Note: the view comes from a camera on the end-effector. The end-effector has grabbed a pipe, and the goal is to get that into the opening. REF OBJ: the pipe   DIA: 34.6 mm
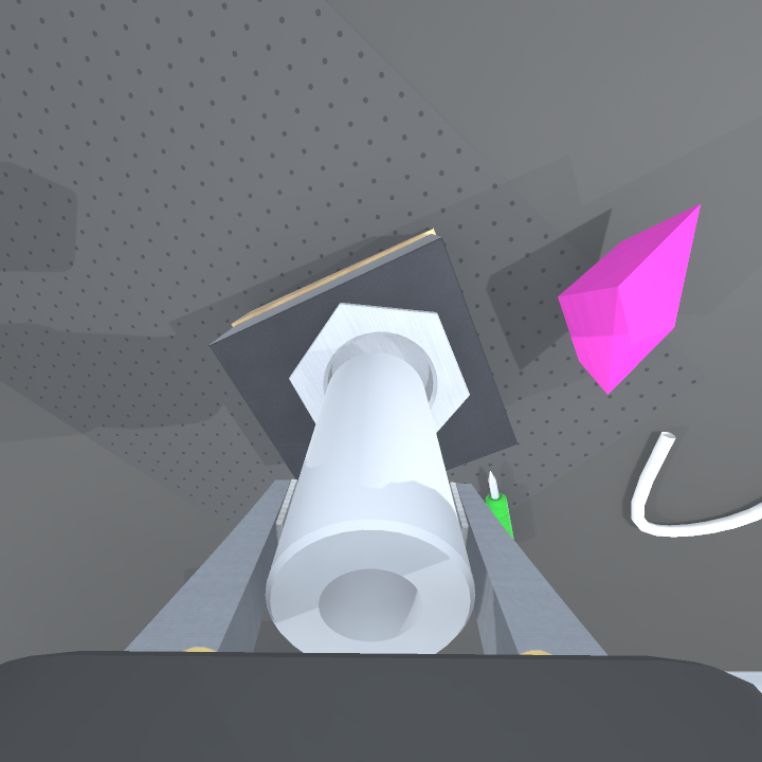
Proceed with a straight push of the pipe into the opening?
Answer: Yes. It's lined up and straight, so push it straight in.
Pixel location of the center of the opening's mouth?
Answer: [380, 387]
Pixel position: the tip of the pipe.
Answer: [376, 399]
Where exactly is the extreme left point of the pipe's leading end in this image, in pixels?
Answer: [326, 399]
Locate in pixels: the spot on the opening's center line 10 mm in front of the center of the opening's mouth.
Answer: [380, 398]
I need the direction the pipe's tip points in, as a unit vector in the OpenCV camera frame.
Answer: [-0.01, -0.39, 0.92]
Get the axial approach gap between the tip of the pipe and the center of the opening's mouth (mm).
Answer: 11.1 mm
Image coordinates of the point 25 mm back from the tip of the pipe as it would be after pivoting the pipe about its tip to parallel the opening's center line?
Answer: [375, 437]
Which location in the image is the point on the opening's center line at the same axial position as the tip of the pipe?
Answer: [380, 400]
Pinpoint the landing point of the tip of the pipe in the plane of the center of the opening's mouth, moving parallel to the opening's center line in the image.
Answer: [376, 387]
